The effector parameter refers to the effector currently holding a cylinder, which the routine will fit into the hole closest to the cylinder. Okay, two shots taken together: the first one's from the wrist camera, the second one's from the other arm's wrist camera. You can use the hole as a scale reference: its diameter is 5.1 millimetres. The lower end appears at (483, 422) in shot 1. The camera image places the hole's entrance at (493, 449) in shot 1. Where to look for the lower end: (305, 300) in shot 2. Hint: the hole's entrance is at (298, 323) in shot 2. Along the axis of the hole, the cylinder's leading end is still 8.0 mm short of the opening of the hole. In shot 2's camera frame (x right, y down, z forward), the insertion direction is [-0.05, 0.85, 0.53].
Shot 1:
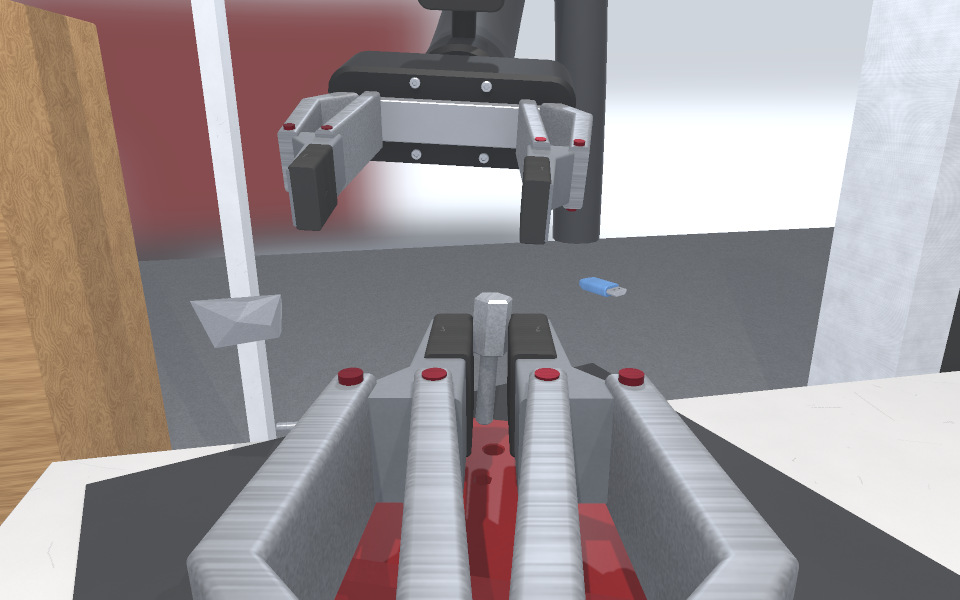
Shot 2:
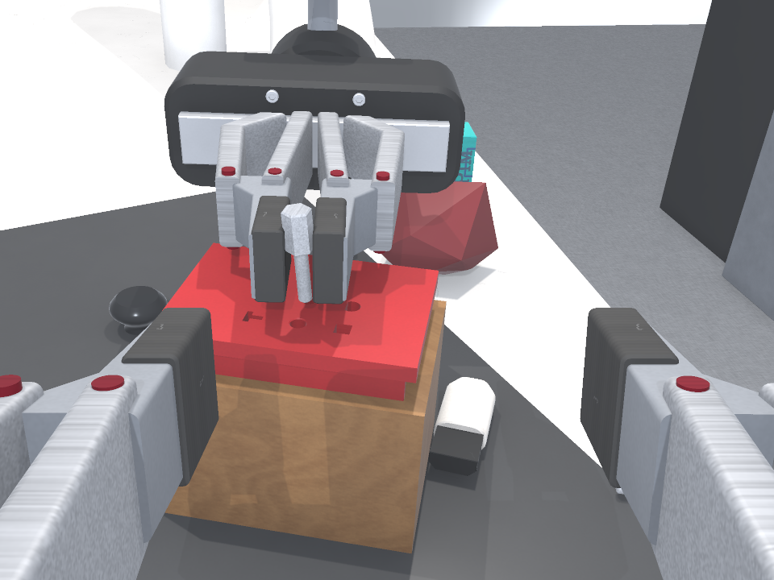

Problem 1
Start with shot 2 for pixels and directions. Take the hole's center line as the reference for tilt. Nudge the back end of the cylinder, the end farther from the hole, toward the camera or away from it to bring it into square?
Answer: Away from it
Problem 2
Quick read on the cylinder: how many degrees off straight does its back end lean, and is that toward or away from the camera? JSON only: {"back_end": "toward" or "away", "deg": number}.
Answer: {"back_end": "toward", "deg": 2}
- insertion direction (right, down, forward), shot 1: [0.00, 0.95, 0.31]
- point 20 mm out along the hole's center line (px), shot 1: (493, 375)
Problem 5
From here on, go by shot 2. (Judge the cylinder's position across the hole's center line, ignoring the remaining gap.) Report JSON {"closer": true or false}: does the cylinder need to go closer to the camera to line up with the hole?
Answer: {"closer": true}
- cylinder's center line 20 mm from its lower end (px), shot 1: (490, 344)
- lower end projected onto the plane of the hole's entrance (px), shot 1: (483, 451)
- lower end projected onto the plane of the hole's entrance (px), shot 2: (305, 321)
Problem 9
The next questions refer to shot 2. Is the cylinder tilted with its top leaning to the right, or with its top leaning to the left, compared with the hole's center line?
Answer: left
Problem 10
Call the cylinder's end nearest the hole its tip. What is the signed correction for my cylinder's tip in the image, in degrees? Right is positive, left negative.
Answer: -4°
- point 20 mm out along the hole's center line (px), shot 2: (297, 267)
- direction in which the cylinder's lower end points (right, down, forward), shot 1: [-0.07, 0.96, 0.27]
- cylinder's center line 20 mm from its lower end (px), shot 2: (299, 244)
